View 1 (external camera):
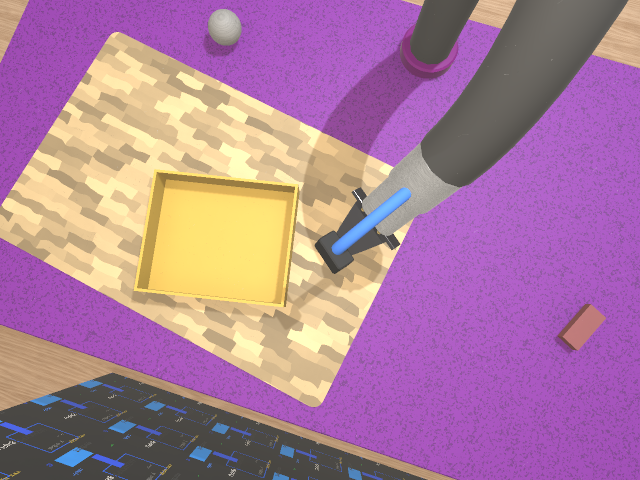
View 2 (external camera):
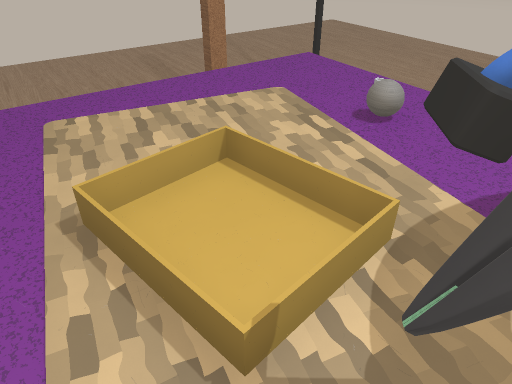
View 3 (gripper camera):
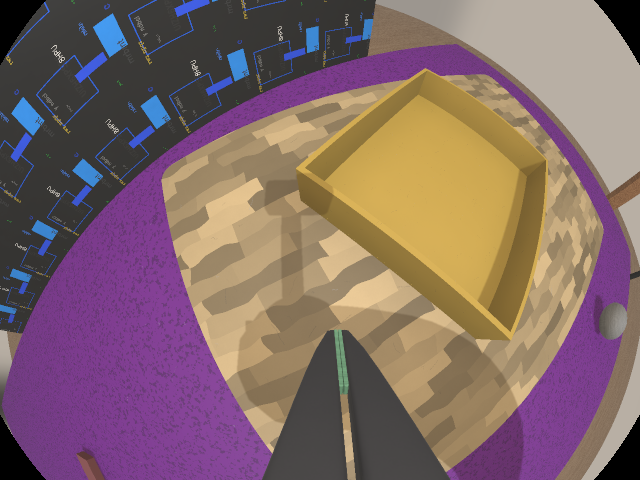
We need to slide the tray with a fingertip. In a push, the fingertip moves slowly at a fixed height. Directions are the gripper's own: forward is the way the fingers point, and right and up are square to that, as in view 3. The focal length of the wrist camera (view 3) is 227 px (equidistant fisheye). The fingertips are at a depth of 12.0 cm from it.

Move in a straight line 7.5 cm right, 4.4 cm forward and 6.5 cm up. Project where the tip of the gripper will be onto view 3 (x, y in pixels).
(438, 209)

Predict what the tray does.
It slides along with almost no turn.
